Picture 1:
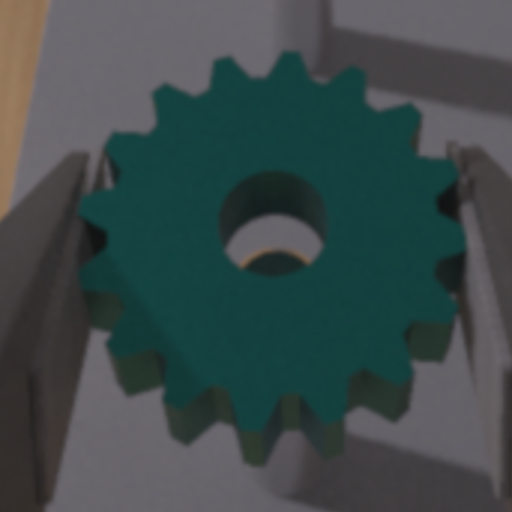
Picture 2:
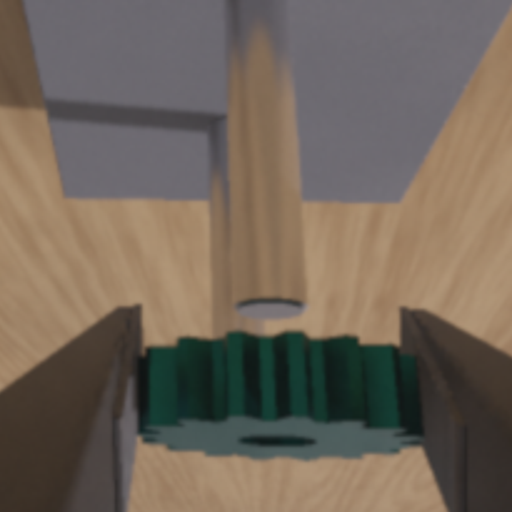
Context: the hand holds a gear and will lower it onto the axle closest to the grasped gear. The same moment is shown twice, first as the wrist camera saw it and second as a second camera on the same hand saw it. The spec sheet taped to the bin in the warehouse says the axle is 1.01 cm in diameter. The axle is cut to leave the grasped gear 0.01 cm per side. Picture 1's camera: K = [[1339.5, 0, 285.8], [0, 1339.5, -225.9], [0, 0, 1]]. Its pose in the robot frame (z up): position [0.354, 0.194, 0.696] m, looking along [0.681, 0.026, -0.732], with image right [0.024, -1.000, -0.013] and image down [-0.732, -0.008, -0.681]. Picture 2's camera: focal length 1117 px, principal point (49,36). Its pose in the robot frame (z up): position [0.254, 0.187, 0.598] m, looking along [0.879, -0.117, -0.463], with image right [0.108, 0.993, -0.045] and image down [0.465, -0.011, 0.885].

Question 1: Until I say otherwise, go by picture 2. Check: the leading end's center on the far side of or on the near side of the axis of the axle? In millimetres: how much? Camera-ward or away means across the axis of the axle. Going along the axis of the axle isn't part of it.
near side, 0.1 mm
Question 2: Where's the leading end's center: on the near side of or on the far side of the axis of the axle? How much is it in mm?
near side, 0.1 mm
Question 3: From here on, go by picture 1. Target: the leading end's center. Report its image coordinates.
(275,265)
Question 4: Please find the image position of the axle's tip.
(276,292)
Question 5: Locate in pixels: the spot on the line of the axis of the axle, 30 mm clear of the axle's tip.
(270,154)
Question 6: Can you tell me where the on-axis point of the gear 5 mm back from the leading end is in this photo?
(274,244)
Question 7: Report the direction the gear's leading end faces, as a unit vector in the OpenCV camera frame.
[0.01, 0.68, 0.73]
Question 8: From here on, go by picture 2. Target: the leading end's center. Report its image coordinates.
(273,362)
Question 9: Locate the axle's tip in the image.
(270,311)
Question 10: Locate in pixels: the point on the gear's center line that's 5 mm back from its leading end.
(274,401)
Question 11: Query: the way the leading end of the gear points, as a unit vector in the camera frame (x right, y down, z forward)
[0.05, -0.88, 0.46]
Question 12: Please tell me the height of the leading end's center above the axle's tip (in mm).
6.8 mm
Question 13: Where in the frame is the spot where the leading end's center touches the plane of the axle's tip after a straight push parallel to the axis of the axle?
(270,311)
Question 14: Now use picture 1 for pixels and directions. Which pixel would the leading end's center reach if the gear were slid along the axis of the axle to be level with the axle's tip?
(276,293)
